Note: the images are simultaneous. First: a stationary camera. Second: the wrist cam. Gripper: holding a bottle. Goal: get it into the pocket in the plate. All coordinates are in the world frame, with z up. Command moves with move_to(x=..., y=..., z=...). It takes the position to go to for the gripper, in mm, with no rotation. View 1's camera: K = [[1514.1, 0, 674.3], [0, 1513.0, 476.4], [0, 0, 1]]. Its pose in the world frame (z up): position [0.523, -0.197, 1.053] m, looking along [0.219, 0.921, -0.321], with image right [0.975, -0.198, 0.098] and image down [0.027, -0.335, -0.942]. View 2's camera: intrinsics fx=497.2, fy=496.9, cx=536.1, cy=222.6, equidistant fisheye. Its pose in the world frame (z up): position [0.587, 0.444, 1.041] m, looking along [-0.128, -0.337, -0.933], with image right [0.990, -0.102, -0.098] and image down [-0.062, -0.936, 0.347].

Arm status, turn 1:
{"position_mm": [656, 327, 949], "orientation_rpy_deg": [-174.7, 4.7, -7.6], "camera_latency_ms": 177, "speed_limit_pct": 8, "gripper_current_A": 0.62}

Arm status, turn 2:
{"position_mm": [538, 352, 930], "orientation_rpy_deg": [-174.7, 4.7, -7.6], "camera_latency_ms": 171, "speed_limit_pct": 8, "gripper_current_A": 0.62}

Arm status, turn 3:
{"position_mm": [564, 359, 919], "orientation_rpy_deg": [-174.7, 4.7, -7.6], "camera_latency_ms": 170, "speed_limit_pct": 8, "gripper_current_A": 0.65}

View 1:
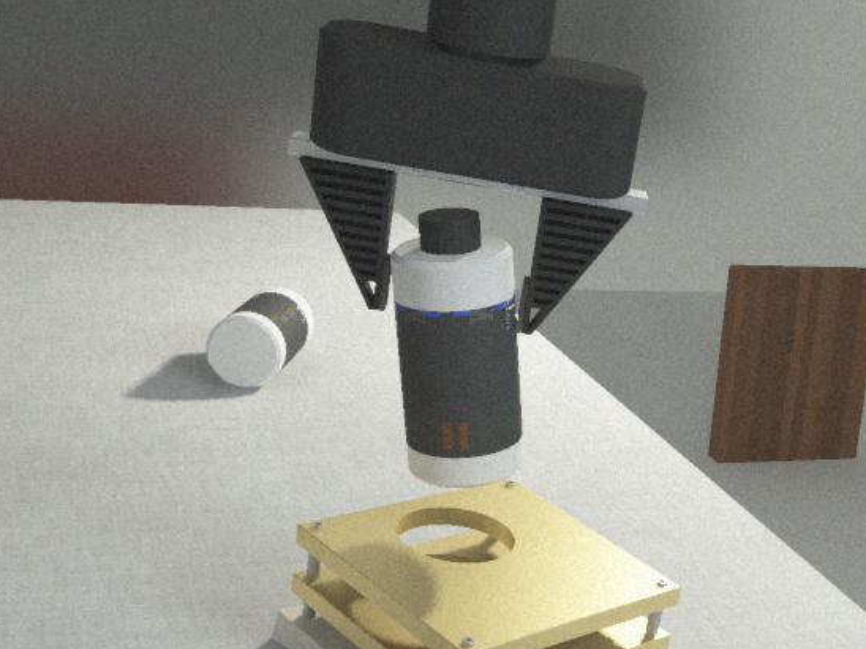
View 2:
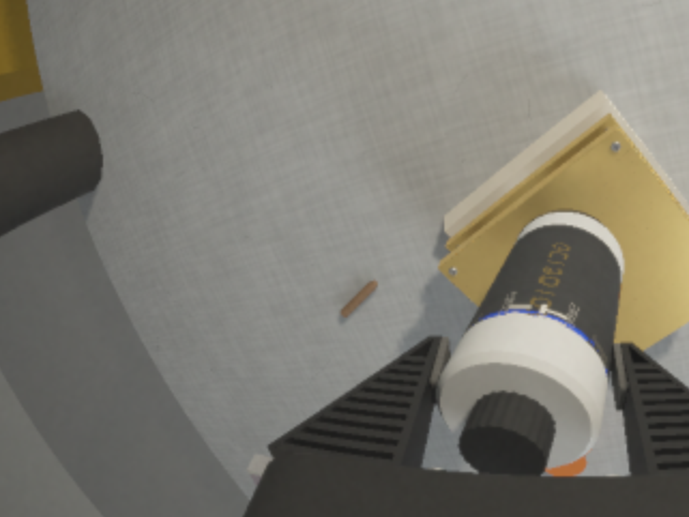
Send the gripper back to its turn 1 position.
move_to(x=656, y=327, z=949)
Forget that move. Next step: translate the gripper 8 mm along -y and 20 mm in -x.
move_to(x=544, y=351, z=919)
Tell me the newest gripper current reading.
0.65 A
